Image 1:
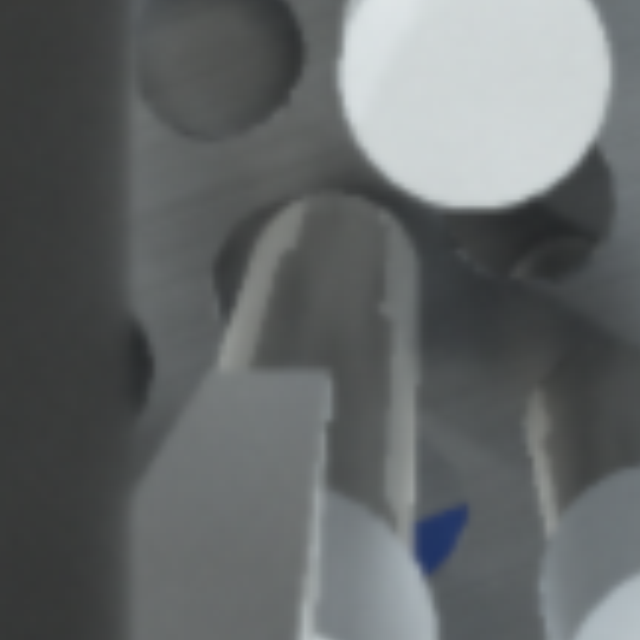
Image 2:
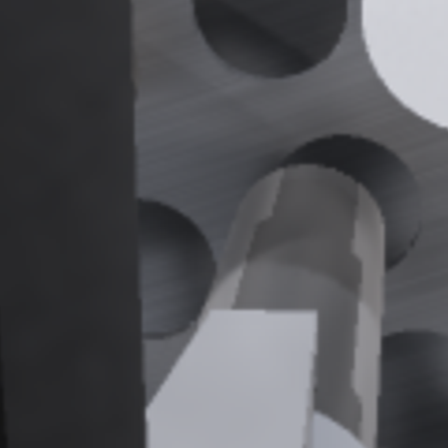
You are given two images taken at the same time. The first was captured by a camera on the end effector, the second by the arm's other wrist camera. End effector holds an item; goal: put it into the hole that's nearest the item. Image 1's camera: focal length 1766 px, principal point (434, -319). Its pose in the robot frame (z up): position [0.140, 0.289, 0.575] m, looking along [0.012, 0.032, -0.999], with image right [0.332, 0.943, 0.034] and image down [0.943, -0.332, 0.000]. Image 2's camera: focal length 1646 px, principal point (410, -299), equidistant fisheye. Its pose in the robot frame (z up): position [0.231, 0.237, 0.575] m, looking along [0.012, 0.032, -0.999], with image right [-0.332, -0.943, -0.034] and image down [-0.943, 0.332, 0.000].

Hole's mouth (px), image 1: (298, 285)
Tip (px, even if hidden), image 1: (334, 274)
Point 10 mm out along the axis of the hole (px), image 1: (293, 327)
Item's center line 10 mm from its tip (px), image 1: (327, 315)
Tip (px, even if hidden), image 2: (309, 233)
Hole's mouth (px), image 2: (344, 209)
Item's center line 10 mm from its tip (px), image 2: (303, 267)
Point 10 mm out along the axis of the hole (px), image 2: (336, 241)
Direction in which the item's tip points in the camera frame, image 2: [0.00, 0.00, 1.00]
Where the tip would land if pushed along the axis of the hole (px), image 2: (311, 225)
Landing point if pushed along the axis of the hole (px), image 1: (335, 265)

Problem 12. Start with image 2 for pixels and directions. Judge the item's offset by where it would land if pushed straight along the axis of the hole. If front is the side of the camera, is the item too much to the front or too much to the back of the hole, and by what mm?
Too much to the back, 2.5 mm.

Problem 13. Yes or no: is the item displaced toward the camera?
No

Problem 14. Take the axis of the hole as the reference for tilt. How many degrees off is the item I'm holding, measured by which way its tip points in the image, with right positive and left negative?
-2°

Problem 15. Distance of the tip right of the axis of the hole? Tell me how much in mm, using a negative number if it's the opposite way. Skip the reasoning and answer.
-2.6
